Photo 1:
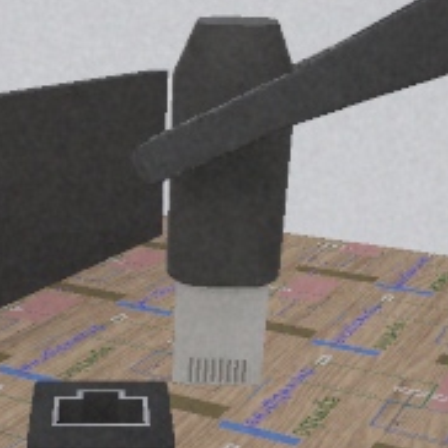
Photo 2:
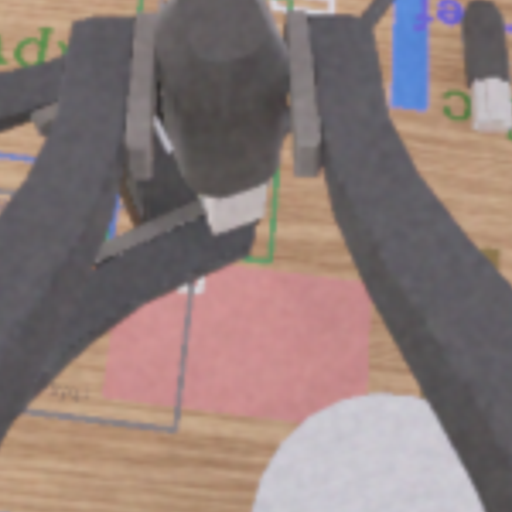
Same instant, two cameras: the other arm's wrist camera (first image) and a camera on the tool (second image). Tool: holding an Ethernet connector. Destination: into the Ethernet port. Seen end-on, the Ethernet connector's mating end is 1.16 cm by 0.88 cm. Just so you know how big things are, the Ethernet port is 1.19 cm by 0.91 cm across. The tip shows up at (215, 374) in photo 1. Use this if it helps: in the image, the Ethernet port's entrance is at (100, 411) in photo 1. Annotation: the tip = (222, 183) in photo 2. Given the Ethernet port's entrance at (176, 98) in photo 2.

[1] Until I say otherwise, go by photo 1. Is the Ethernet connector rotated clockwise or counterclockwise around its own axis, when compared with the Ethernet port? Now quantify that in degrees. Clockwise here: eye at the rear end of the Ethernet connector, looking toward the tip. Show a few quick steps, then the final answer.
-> Across its tip, its midline runs from (172, 372) to (258, 376)
Matched to the Ethernet port, that would run from (172, 374) to (258, 374)
So it's rolled about 5° clockwise
Answer: clockwise, 5°
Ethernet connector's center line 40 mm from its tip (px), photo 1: (234, 71)
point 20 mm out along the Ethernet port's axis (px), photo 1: (100, 277)
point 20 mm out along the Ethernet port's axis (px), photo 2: (170, 31)
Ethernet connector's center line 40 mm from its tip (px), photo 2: (221, 42)
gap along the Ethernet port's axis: 6.0 mm
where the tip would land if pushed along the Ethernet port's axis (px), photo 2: (223, 200)
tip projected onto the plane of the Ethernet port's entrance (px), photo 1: (213, 412)
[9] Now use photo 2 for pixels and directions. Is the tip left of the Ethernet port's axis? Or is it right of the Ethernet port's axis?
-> right
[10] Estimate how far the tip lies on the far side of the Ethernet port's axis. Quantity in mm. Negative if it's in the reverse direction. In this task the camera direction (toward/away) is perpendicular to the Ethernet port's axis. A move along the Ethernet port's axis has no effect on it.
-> -14.6
